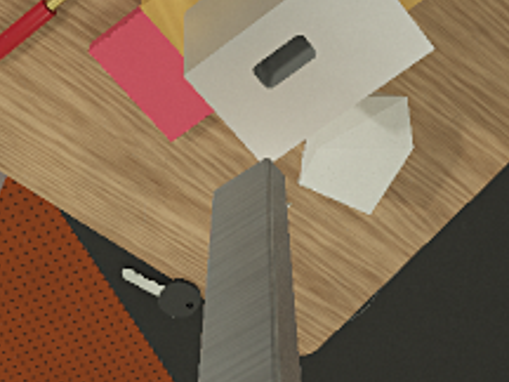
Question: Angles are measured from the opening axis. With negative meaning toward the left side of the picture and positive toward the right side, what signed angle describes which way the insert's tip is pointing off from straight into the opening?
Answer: +5°
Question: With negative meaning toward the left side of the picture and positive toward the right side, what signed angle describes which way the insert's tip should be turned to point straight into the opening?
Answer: -5°
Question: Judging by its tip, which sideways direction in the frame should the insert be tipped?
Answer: Left
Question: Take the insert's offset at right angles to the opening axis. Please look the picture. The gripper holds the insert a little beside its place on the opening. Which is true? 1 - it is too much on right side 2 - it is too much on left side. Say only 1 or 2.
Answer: 2
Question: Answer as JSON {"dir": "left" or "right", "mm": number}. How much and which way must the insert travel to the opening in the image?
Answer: {"dir": "right", "mm": 12.8}
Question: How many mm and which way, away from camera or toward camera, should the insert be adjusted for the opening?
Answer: 6.4 mm toward the camera.
